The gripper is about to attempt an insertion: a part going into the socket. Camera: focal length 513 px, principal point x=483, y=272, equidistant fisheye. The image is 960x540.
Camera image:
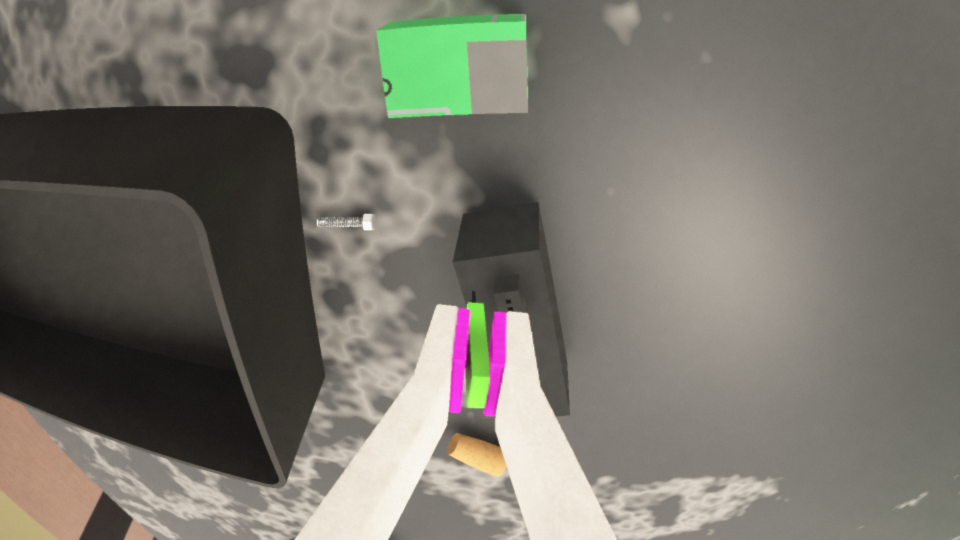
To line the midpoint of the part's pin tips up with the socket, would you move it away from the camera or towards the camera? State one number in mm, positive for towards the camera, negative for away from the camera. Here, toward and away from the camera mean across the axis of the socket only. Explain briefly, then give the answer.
Leading end at x=472, y=301, socket at x=510, y=309
Gap along the axis ≈ 1.0 mm
Pushed straight in, it lands at x=472, y=298
Its miss has a component of 7.2 px towards the camera
Scale that way ≈ 3.12 px/mm
Offset = 7.2 / 3.12 = 2.3 mm
Answer: -2.3
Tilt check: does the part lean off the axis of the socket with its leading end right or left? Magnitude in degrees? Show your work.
Leading end at x=472, y=301
30 mm back along its center line: x=478, y=389
If it were straight, that would be at x=458, y=397
The difference has a component of 19.4 px right
At about 5.08 px/mm, that's 19.4 / 5.08 = 3.8 mm
Its back end leans asin(3.8 / 30) = 7° that way, so its leading end points left
Answer: Left, 7°
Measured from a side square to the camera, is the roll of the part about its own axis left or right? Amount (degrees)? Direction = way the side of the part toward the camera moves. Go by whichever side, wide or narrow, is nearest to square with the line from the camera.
Right, 10°
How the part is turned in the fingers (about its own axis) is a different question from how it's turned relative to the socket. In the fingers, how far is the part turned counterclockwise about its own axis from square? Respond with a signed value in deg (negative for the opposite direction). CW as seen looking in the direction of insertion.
-2
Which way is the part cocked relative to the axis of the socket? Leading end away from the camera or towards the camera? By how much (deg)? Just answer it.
Away, 5°
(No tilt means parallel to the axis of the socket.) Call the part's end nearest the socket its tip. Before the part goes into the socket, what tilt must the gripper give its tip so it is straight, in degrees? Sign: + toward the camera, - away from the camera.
+5°
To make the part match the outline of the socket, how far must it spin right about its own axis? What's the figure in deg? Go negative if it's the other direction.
-20
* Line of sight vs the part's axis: 35°
